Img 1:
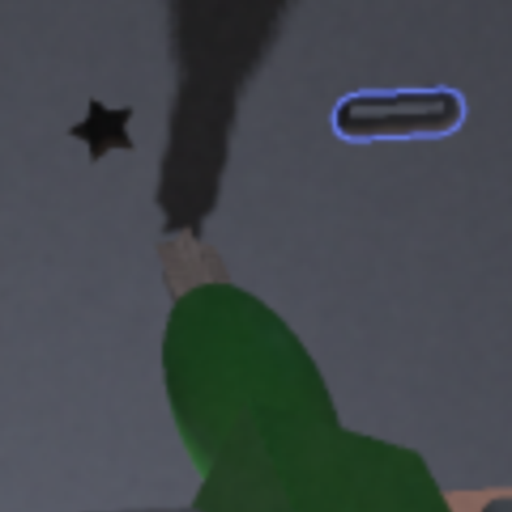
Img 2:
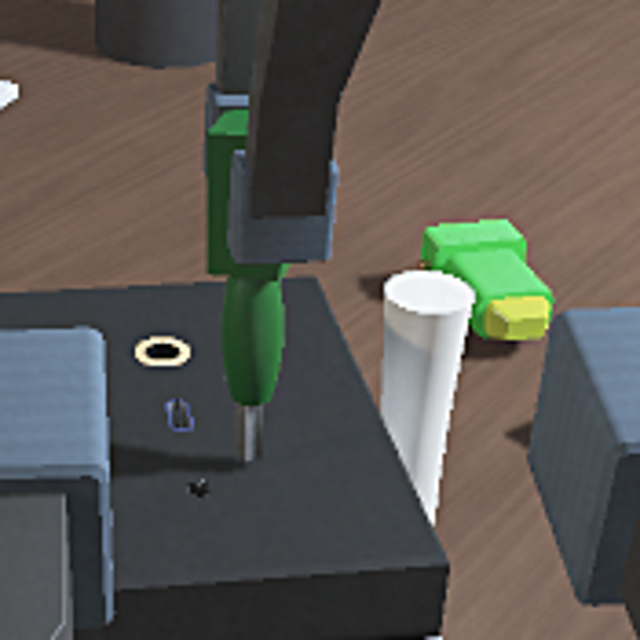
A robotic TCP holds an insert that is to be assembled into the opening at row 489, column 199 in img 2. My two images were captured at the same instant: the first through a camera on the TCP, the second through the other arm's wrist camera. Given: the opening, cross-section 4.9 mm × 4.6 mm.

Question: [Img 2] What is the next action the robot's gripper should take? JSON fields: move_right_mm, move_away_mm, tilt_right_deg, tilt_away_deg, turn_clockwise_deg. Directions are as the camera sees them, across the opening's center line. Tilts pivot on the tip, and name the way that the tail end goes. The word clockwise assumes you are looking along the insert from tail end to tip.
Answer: {"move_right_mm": -7.7, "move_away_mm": -6.9, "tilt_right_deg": 2, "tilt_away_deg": -5, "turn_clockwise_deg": -25}
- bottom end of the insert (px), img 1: (183, 253)
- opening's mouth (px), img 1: (104, 129)
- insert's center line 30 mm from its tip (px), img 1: (283, 480)
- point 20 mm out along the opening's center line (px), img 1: (130, 266)
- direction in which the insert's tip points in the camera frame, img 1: [-0.18, -0.60, 0.78]
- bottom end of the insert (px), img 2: (250, 455)
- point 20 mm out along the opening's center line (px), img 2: (202, 377)
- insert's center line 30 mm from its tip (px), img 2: (253, 278)
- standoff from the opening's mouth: 2 mm
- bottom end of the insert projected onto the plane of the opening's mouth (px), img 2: (250, 465)
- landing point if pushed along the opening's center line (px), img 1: (180, 241)
